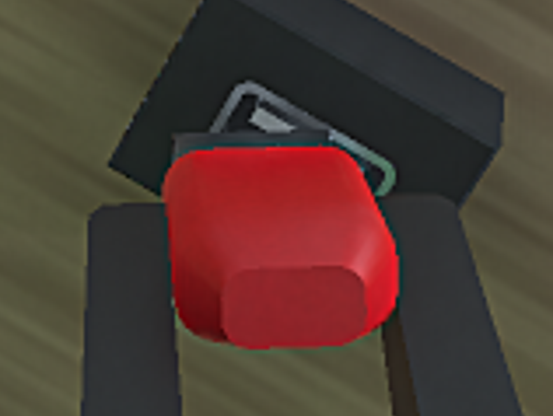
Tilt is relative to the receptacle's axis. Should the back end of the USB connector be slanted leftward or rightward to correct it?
It should be slanted leftward.
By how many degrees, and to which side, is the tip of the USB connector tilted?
9° to the left
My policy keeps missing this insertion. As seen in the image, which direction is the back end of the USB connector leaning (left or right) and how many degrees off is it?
Right, 9 degrees
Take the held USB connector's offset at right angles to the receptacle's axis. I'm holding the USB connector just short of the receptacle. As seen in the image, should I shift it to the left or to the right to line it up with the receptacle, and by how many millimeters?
To the right, 3.6 mm
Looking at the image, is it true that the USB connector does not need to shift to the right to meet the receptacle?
No
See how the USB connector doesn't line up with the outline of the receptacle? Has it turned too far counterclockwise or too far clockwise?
counterclockwise
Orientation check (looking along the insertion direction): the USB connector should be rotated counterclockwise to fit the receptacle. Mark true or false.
False
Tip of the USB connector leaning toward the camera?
No
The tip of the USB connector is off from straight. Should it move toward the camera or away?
toward
